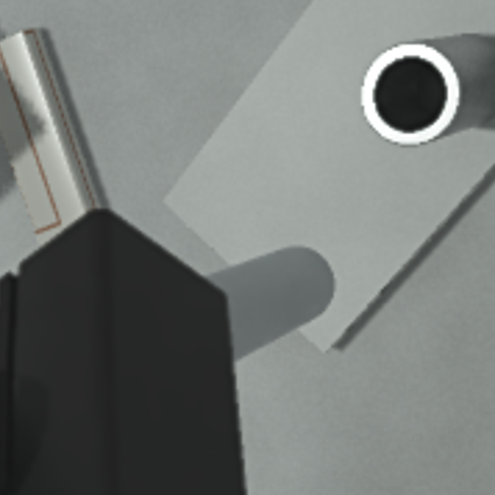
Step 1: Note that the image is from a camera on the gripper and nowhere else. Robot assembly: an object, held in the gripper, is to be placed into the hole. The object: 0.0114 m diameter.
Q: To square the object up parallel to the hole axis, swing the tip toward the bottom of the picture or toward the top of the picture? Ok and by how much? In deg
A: 1° up

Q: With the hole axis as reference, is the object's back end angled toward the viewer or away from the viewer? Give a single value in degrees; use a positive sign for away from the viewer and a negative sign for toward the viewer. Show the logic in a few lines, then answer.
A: Tip at [296, 284]
30 mm back along its center line: [233, 312]
If it were straight, that would be at [210, 326]
The difference has a component of 25.6 px toward the viewer
At about 6.98 px/mm, that's 25.6 / 6.98 = 3.7 mm
Its back end leans asin(3.7 / 30) = 7° that way, so its tip points away from the viewer
=> -7

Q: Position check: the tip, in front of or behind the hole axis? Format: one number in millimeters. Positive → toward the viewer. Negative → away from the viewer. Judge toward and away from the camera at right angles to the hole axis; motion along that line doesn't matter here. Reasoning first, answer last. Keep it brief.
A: Tip at [296, 284], hole at [409, 94]
Gap along the axis ≈ 26.2 mm
Pushed straight in, it lands at [356, 255]
Its miss has a component of 103.0 px away from the viewer
Scale that way ≈ 6.23 px/mm
Offset = 103.0 / 6.23 = 16.5 mm
=> -16.5

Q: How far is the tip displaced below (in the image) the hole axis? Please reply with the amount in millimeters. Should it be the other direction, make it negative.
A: +20.8
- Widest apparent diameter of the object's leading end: 78 px
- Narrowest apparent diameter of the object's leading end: 75 px
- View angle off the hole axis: 18°
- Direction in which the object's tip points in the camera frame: [0.43, -0.20, 0.88]
